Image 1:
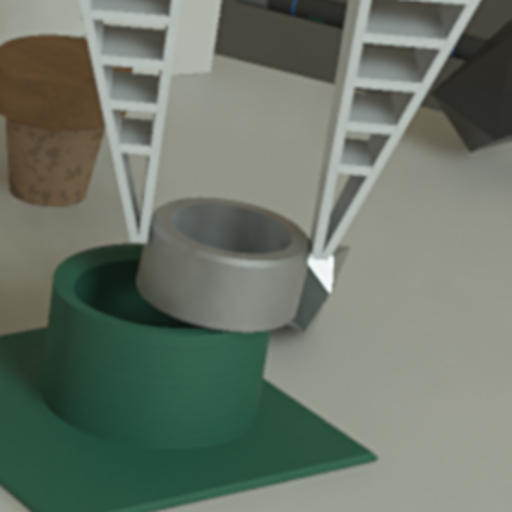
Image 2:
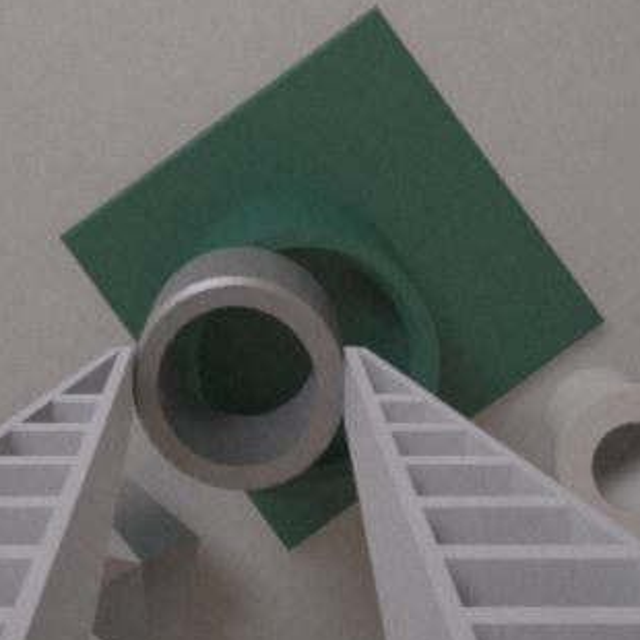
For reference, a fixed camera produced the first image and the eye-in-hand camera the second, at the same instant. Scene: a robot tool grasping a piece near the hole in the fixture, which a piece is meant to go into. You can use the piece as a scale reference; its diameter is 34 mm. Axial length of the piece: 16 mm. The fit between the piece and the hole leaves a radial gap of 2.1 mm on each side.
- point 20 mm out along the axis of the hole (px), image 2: (315, 424)
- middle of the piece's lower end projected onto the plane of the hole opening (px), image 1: (215, 301)
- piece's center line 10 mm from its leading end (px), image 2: (239, 370)
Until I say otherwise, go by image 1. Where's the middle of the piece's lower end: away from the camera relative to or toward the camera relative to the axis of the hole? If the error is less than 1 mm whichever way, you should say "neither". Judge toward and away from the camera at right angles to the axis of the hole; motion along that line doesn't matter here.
toward
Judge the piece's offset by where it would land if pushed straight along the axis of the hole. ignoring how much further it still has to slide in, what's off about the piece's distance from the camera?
it's too close
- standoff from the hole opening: 1 mm
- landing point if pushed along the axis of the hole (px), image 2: (243, 340)
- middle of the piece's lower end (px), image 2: (243, 343)
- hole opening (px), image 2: (305, 365)
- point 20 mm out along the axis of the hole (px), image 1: (176, 201)
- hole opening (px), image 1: (163, 287)
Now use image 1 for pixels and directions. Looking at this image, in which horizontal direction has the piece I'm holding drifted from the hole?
To the right.
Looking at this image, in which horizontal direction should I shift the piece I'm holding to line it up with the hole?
To the left.
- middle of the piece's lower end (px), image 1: (216, 295)
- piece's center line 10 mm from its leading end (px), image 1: (226, 252)
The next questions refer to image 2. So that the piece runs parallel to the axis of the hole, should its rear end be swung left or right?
right
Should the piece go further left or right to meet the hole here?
right
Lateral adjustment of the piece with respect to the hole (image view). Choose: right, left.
Right
